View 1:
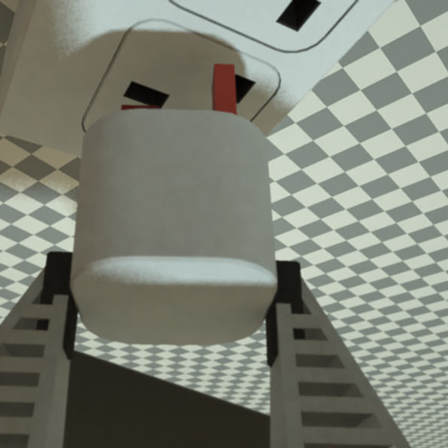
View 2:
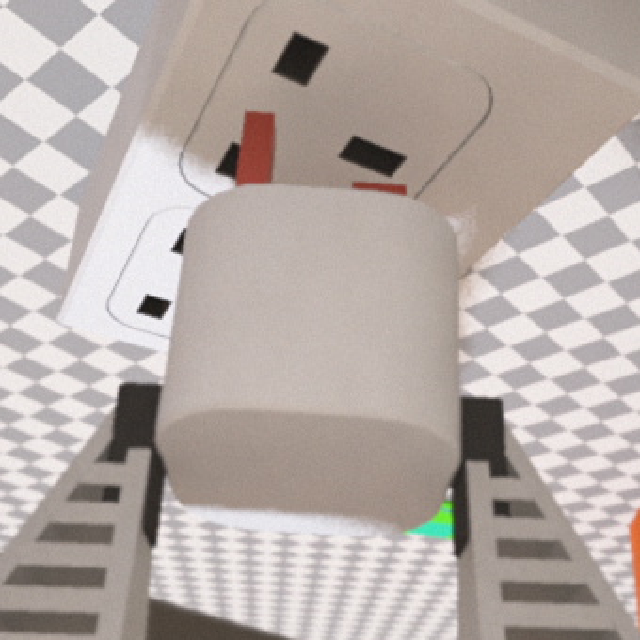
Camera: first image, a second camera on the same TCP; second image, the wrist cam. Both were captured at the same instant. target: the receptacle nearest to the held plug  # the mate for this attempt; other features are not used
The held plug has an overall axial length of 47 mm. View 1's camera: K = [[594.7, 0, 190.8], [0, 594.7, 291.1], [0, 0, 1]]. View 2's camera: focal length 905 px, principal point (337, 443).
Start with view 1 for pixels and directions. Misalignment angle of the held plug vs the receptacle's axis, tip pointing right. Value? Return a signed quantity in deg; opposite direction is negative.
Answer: -1
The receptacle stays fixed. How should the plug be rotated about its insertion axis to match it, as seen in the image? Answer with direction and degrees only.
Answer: clockwise 24 degrees
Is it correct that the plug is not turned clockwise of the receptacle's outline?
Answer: Yes
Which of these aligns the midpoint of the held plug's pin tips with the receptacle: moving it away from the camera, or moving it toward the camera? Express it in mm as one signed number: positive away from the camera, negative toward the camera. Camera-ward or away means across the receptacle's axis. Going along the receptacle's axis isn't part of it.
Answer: 4
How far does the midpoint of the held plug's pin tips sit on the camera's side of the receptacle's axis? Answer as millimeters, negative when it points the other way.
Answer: 4
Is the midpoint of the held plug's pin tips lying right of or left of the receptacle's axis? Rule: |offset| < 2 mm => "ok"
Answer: ok
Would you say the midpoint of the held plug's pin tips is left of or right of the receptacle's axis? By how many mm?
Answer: 0 mm
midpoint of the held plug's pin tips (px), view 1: (174, 110)
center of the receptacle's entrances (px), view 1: (176, 106)
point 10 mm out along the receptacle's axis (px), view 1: (175, 141)
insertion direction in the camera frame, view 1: [0.01, -0.90, 0.43]
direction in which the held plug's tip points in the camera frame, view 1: [-0.01, -0.90, 0.43]
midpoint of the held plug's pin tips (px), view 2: (327, 186)
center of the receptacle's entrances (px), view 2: (327, 139)
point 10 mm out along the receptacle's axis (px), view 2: (324, 192)
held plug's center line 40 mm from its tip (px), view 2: (310, 429)
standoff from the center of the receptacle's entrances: 5 mm
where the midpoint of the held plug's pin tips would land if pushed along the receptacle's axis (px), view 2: (329, 159)
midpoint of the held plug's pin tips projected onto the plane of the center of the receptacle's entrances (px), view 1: (175, 93)
